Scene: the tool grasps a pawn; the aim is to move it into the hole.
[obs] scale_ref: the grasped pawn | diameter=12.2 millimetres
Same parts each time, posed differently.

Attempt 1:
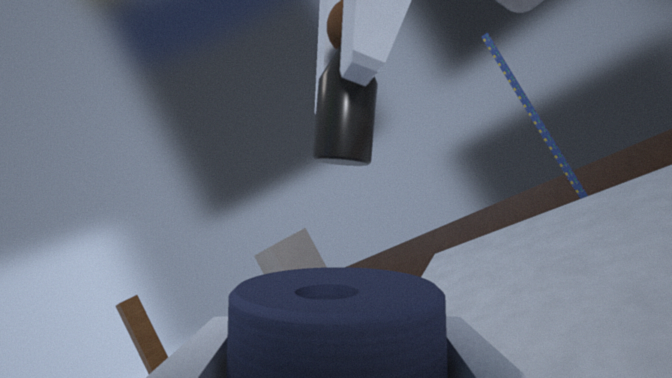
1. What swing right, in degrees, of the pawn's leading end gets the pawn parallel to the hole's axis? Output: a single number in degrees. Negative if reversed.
5
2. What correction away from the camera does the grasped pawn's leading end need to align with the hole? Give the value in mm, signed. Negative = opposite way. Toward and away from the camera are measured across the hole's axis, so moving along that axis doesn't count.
-0.7
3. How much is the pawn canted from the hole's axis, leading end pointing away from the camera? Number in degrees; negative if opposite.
4
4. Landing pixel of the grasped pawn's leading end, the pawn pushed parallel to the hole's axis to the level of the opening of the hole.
(341, 290)

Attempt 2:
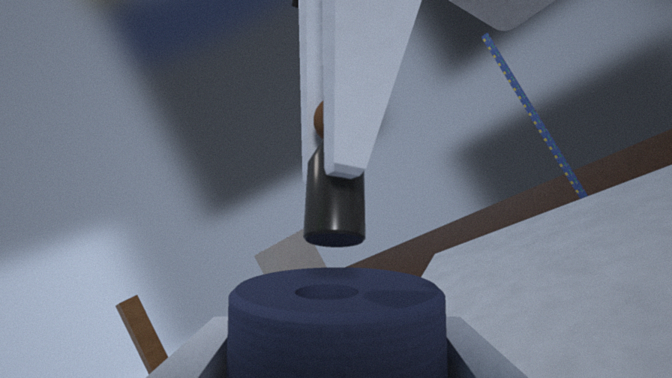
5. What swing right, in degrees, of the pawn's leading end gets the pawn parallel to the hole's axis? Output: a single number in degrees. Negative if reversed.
2
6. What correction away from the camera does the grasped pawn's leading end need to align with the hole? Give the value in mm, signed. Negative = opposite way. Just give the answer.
1.5
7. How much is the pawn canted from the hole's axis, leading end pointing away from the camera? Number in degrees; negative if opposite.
-19
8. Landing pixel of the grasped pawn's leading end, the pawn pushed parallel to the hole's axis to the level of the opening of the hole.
(334, 293)
